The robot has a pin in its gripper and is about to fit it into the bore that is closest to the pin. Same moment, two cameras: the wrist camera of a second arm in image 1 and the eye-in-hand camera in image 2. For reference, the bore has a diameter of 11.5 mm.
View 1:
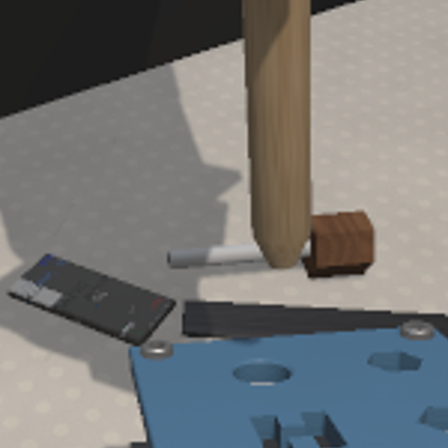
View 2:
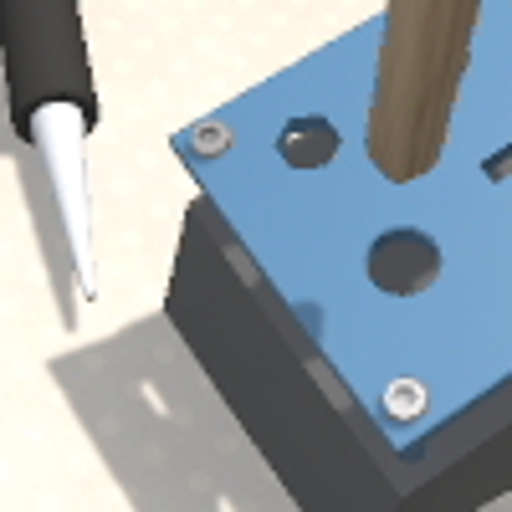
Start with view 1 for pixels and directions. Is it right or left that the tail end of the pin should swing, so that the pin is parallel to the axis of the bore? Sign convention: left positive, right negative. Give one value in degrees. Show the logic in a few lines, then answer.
Leading end at [282, 264]
30 mm back along its center line: [278, 101]
If it were straight, that would be at [286, 95]
The difference has a component of 8.5 px left
At about 5.97 px/mm, that's 8.5 / 5.97 = 1.4 mm
Its tail end leans asin(1.4 / 30) = 3° that way, so its leading end points right
Answer: -3
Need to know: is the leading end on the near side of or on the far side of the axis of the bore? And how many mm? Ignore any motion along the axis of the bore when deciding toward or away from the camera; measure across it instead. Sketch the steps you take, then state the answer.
View 1: leading end at [282, 264], bore at [261, 371]
View 2: leading end at [398, 167], bore at [401, 260]
Let g be the gap along the axis, d the offset away from view 1's camera, and s the offset to the right in view 1
s ≈ 3.4 mm
In view 1 it looks 19.9 mm out along the axis: 0.92 g + 0.39 d = 19.9
In view 2 it looks 0.7 mm across the axis (right is positive): -0.96 d - 0.29 s = 0.7
Solving: g = 22.4 mm, d = -1.8 mm
Answer: near side, 1.8 mm
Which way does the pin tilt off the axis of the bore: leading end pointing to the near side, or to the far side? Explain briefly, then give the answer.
If it were straight, the pin would be seen about 74° from end-on
It's seen about 66° from end-on
Its tail end leans 74 - 66 = 8° to the near side, so its leading end points to the far side
Answer: far side
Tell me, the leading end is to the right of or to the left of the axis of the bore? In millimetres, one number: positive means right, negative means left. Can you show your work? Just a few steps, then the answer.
Leading end at [282, 264], bore at [261, 371]
Gap along the axis ≈ 22.4 mm
Pushed straight in, it lands at [279, 374]
Its miss has a component of 17.7 px right
Scale that way ≈ 5.16 px/mm
Offset = 17.7 / 5.16 = 3.4 mm
Answer: 3.4
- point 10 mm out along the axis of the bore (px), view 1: [262, 323]
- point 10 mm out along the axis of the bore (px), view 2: [399, 231]
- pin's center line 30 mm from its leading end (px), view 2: [424, 45]
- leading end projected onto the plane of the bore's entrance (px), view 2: [404, 238]
